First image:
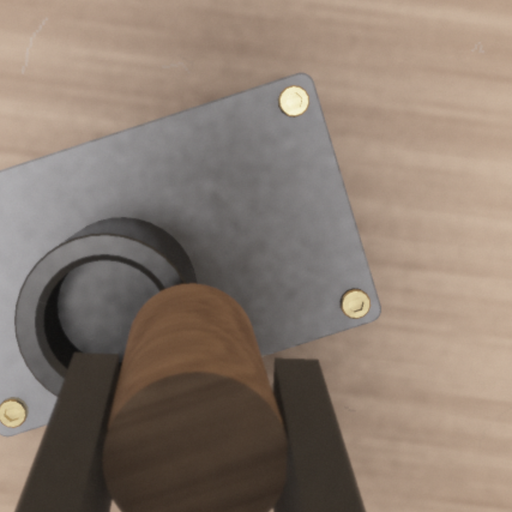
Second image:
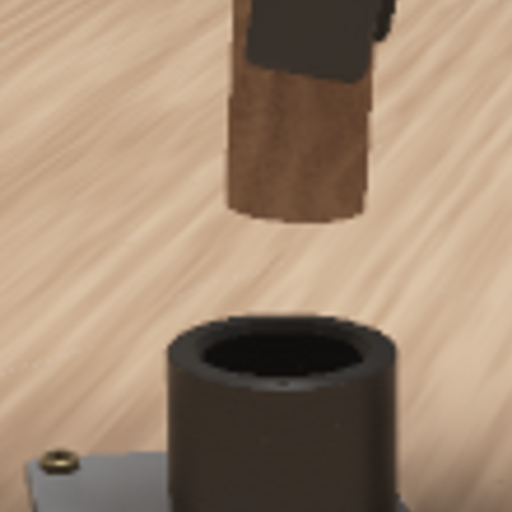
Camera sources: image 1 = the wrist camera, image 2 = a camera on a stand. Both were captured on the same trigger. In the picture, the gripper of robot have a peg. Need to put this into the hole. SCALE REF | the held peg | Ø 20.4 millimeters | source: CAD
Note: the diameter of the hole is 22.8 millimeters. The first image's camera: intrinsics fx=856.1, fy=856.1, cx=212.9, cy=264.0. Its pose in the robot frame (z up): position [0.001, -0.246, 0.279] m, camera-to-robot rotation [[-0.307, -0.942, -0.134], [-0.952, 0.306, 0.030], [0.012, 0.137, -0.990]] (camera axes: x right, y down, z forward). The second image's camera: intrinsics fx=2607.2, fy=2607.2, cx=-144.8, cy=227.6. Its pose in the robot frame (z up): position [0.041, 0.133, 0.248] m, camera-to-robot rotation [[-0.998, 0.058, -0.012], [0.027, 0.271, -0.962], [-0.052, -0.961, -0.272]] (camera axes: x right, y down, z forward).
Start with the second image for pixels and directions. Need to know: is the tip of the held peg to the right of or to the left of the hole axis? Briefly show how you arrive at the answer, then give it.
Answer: Tip at (294, 205), hole at (281, 347)
Gap along the axis ≈ 16.8 mm
Pushed straight in, it lands at (295, 314)
Its miss has a component of 14.4 px to the right
Scale that way ≈ 6.95 px/mm
Offset = 14.4 / 6.95 = 2.1 mm
=> Right

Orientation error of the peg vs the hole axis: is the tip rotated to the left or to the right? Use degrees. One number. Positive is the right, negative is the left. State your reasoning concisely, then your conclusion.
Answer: Tip at (294, 205)
10 mm back along its center line: (298, 138)
If it were straight, that would be at (294, 139)
The difference has a component of 3.8 px to the right
At about 6.95 px/mm, that's 3.8 / 6.95 = 0.5 mm
Its rear end leans asin(0.5 / 10) = 3° that way, so its tip points to the left
=> -3

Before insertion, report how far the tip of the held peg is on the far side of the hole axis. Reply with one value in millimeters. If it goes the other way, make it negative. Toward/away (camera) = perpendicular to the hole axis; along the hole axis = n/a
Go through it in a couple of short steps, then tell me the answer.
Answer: The second image: tip at (294, 205), hole at (281, 347)
The first image: tip at (191, 345), hole at (105, 324)
Let g be the gap along the axis, d the offset away from the second image's camera, and s the offset to the right in the second image
s ≈ 2.1 mm
In the second image it looks 20.9 mm out along the axis: 0.95 g + 0.32 d = 20.9
In the first image it looks 13.8 mm across the axis (right is positive): 0.81 d + 0.59 s = 13.8
Solving: g = 16.8 mm, d = 15.5 mm
=> 15.5
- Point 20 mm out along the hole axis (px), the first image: (90, 350)
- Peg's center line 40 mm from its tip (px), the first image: (195, 442)
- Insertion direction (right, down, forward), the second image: [0.05, 0.96, 0.27]
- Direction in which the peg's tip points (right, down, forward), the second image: [0.00, 0.96, 0.26]
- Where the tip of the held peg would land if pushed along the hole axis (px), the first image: (192, 324)
